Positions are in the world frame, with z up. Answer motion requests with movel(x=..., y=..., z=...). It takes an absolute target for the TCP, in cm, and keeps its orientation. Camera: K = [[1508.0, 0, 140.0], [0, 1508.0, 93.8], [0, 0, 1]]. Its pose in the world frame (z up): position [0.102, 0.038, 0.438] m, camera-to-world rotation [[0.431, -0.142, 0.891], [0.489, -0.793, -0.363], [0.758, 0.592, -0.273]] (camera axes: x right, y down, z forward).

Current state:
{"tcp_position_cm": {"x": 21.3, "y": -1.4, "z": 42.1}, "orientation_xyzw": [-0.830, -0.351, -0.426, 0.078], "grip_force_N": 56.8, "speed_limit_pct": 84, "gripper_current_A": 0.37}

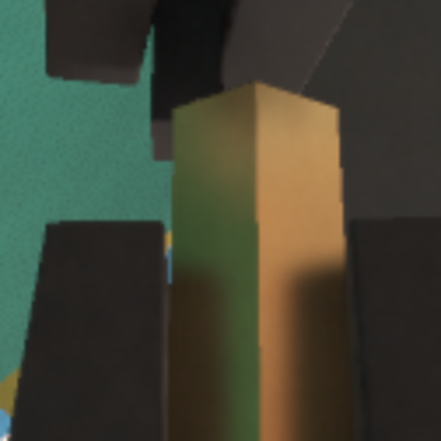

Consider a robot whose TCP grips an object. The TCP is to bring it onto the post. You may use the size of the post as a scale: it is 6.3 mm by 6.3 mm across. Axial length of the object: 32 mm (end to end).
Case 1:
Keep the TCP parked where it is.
movel(x=21.3, y=-1.4, z=42.1)
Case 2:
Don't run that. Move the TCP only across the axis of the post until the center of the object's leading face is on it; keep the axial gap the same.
movel(x=21.3, y=-2.0, z=41.7)
